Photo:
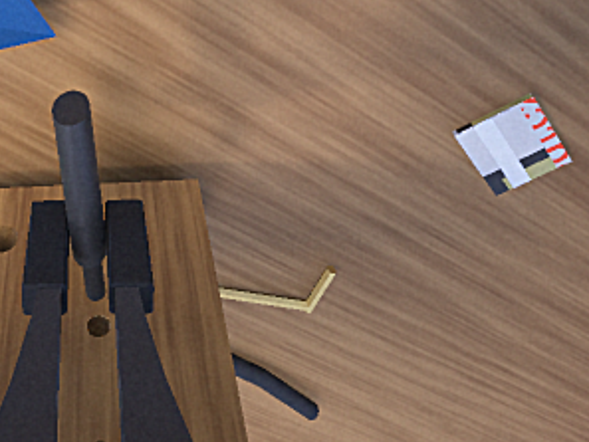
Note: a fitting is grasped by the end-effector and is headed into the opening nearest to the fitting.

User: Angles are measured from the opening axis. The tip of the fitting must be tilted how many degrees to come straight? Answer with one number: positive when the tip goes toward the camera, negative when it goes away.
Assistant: -7°

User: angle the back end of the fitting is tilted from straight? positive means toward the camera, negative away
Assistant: -7°

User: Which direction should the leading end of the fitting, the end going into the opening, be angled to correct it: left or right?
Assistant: left

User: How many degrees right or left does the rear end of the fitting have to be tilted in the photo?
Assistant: 3° right.

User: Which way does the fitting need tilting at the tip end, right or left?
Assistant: Left

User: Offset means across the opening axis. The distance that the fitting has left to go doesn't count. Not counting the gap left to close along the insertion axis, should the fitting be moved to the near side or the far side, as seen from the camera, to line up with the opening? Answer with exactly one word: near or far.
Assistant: near

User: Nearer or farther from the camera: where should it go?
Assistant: nearer
